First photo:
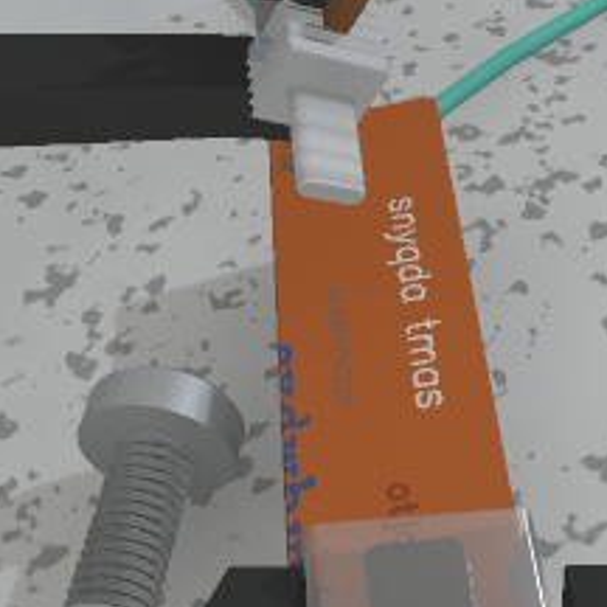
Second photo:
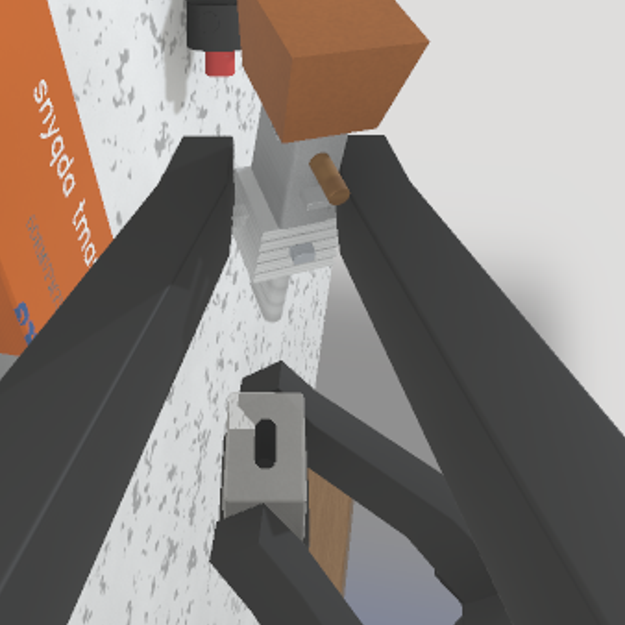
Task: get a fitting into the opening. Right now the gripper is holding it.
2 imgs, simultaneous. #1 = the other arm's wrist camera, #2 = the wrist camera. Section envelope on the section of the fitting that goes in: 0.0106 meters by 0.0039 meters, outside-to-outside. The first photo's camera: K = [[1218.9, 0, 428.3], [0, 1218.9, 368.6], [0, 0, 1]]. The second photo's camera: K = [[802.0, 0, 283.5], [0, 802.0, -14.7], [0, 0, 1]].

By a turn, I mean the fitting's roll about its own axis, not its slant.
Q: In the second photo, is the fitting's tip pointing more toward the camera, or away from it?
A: away
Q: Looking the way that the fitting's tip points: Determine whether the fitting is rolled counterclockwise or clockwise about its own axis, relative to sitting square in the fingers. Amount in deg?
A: 21 deg counterclockwise
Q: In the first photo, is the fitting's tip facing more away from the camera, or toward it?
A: toward
